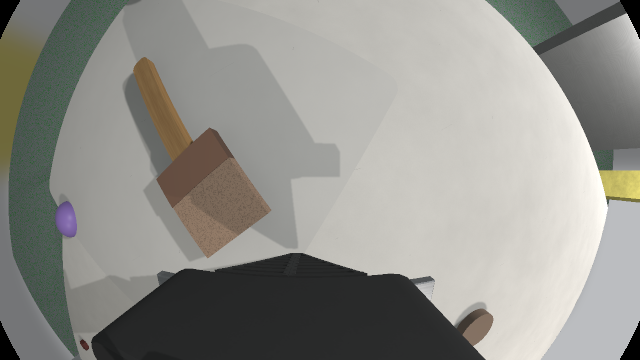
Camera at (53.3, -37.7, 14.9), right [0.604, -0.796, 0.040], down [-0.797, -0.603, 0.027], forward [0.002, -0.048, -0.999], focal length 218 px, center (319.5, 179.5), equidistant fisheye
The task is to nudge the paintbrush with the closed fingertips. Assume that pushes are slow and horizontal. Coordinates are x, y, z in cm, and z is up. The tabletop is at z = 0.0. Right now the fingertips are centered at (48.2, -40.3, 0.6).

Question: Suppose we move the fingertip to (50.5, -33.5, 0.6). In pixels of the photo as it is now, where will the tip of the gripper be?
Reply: (237, 169)

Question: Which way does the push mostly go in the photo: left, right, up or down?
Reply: up

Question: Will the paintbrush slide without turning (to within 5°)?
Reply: No.
